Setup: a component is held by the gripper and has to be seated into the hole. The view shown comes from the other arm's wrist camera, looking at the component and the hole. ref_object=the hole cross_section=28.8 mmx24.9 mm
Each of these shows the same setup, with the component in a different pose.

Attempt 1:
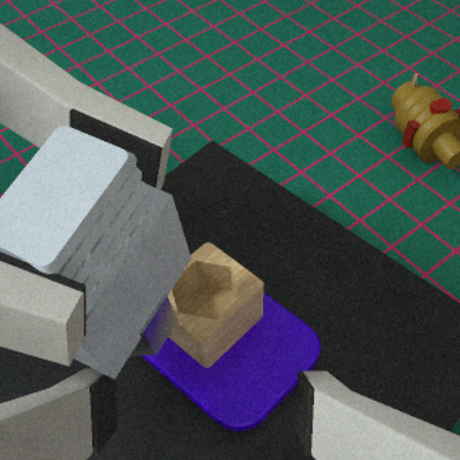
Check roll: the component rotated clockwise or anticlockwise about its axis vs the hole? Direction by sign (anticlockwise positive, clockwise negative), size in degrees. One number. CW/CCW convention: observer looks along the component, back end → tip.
14.2
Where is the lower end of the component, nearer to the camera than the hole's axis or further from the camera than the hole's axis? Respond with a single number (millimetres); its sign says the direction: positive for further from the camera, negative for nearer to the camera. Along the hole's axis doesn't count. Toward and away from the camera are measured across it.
-16.1
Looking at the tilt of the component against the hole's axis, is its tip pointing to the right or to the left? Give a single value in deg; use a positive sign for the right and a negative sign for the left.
4.4
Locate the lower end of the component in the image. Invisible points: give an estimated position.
[138, 324]
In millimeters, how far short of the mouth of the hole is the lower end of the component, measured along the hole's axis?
12.0 mm

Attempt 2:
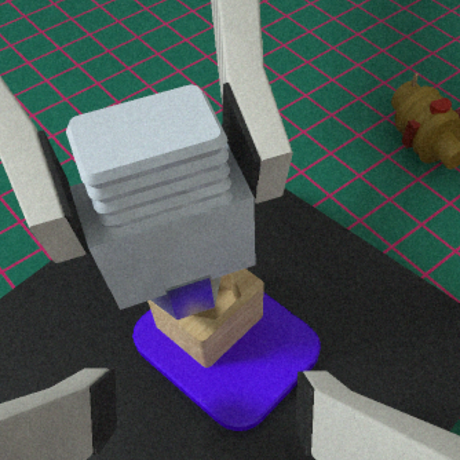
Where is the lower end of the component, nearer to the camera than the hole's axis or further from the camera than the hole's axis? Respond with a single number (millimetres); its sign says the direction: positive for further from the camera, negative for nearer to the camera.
-5.6
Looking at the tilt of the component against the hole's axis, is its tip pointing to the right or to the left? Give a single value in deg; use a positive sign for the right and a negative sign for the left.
1.4
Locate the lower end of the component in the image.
[185, 287]
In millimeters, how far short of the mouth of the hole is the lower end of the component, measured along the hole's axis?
10.7 mm

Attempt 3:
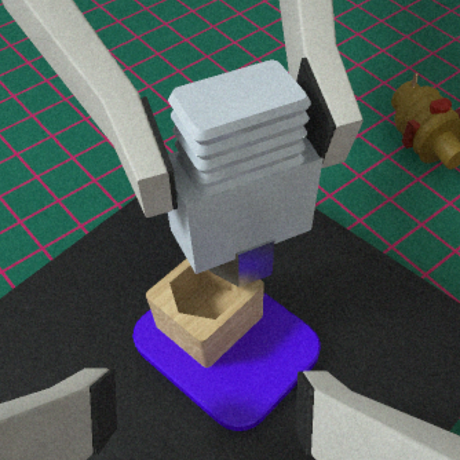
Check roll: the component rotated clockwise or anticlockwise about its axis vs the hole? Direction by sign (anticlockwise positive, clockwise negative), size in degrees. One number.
-21.1
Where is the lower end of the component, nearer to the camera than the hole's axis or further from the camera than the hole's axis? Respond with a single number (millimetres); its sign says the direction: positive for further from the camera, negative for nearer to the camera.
10.7
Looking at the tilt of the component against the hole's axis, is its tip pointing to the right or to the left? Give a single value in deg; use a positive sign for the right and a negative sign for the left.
-0.8
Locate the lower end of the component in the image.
[241, 260]
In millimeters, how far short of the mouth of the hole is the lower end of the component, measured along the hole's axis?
2.4 mm

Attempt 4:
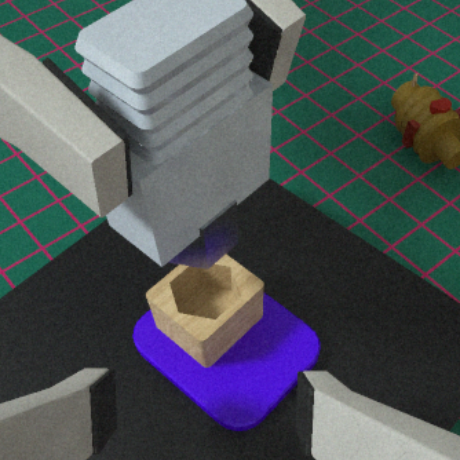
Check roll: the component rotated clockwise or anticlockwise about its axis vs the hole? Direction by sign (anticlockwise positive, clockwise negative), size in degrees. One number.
0.0
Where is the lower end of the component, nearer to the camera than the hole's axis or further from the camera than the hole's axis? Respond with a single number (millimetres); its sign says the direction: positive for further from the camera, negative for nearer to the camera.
0.1
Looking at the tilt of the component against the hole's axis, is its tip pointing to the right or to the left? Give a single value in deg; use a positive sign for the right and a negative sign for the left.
-0.2
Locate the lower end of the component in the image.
[197, 238]
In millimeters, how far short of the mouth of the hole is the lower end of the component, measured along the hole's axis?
29.1 mm

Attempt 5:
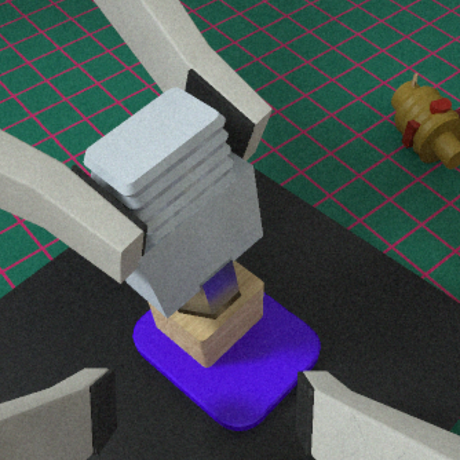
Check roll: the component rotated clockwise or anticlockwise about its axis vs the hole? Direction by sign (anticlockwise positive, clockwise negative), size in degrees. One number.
-3.0
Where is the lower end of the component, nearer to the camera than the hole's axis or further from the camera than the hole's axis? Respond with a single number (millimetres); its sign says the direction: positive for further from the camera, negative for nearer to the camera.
0.1
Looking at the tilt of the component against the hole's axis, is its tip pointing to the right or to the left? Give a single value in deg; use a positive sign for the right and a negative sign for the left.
6.5
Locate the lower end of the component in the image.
[205, 286]
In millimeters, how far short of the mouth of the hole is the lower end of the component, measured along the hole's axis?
1.6 mm

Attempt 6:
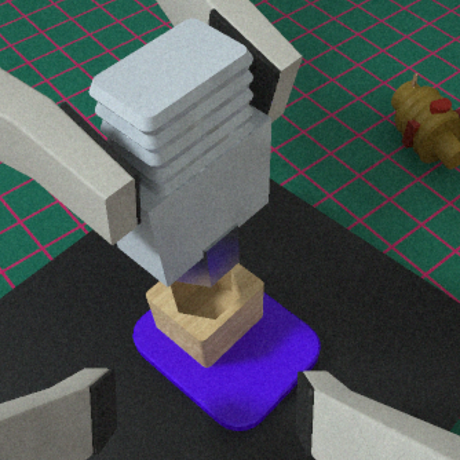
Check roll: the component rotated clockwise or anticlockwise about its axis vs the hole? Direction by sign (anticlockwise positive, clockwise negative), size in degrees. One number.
0.0
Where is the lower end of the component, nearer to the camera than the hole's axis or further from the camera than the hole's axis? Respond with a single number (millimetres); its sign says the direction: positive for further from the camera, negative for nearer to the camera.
0.0
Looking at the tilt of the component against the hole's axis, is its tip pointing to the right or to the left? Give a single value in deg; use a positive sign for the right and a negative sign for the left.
0.0
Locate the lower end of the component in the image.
[200, 257]
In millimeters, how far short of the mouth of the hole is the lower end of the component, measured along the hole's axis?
19.3 mm
